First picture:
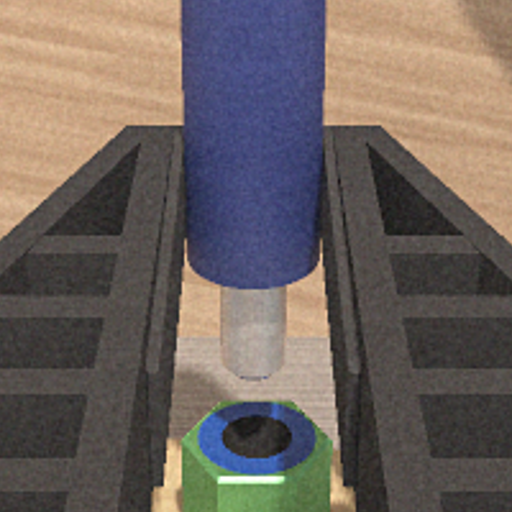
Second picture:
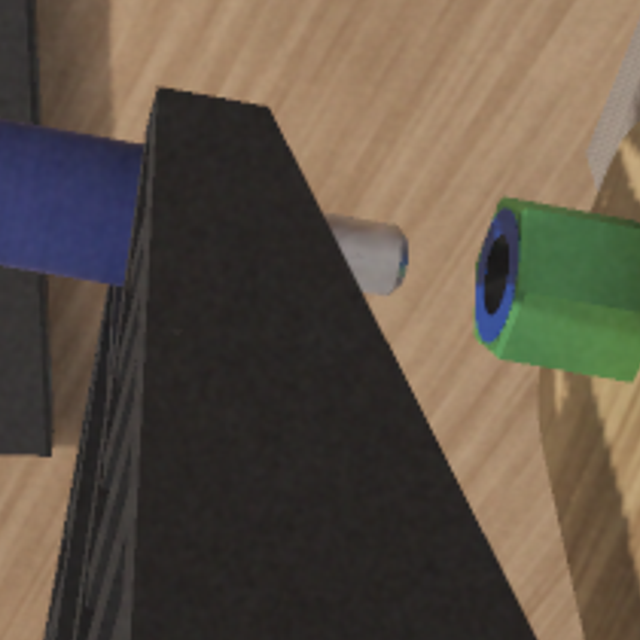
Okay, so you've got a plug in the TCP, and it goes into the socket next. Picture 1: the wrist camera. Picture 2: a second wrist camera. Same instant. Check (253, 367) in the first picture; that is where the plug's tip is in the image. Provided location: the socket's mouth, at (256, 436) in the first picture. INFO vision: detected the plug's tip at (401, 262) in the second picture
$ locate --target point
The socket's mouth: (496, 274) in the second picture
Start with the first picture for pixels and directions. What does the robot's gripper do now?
It's lined up and straight, so push it straight in.
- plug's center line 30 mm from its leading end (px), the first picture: (253, 34)
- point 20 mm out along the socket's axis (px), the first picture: (257, 237)
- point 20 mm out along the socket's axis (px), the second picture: (243, 229)
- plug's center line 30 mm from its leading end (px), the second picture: (16, 194)
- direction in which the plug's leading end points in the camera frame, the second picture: [0.98, 0.19, 0.08]
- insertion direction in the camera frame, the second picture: [0.98, 0.19, 0.07]
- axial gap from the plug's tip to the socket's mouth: 7 mm
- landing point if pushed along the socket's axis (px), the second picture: (496, 279)
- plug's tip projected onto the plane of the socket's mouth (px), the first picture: (253, 438)
